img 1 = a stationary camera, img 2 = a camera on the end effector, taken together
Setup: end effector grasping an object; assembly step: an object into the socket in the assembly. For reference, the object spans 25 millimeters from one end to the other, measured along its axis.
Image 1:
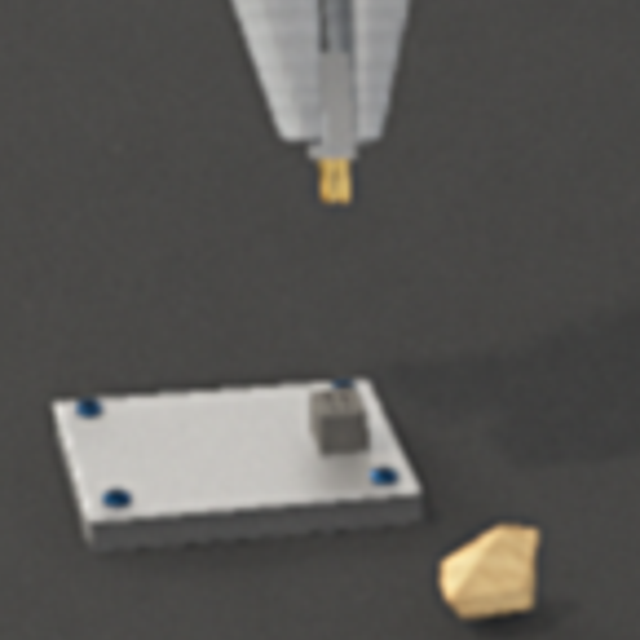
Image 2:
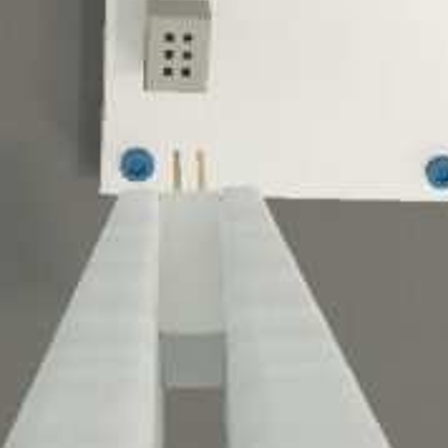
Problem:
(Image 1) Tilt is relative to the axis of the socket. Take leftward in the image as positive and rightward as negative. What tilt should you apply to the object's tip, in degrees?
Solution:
3°

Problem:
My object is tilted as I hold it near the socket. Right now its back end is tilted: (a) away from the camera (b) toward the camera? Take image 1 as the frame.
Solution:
a

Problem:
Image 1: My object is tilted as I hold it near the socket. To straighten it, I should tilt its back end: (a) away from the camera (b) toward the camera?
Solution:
b

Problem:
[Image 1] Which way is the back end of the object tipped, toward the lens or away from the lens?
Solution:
Away from the lens
